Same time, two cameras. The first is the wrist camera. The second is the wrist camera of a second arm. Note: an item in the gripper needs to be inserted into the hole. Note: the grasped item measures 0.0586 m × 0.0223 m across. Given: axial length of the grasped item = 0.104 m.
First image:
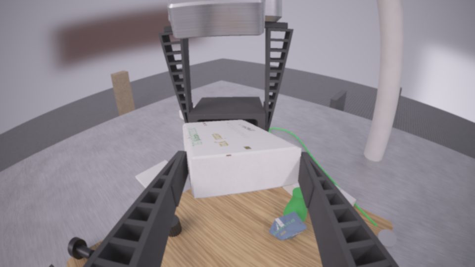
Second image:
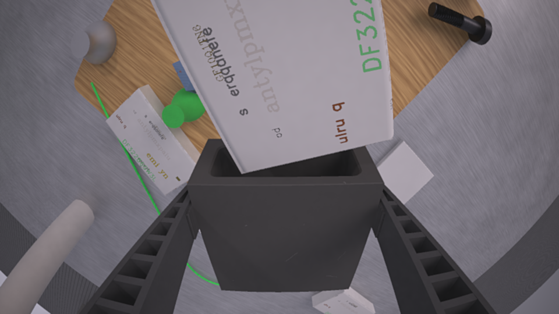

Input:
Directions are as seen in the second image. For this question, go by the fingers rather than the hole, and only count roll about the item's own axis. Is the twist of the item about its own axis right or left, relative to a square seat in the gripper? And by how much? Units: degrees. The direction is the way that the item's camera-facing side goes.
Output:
1.4° right
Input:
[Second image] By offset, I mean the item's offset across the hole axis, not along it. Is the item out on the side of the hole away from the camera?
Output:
No
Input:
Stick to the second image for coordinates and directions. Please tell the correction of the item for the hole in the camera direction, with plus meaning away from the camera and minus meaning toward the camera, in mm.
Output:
+1 mm
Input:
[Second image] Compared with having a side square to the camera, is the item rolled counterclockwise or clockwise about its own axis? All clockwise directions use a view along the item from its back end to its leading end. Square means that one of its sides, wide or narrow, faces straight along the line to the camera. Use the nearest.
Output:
clockwise
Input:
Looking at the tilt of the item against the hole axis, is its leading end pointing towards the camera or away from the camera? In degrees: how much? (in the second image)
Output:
10.6° away
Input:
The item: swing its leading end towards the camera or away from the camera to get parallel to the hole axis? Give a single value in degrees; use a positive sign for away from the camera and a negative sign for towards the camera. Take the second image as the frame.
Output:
-10.6
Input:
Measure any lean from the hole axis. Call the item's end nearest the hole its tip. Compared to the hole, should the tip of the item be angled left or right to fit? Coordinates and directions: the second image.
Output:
Left.
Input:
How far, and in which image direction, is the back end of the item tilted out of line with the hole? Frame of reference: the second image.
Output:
15.8° to the left
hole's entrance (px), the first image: (227, 131)
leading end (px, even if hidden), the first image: (214, 132)
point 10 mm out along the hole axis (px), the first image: (226, 134)
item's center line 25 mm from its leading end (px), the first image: (219, 138)
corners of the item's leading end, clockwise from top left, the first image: (183, 124), (243, 120), (243, 141), (184, 145)
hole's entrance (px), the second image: (284, 158)
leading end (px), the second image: (314, 139)
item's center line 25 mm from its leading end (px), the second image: (297, 83)
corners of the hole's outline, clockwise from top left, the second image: (219, 145), (349, 144), (362, 174), (207, 175)
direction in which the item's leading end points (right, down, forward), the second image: [0.30, 0.71, 0.64]
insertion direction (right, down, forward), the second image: [0.01, 0.84, 0.54]
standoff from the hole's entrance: 10 mm
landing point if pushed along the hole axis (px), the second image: (312, 161)
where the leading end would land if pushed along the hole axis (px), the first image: (215, 129)
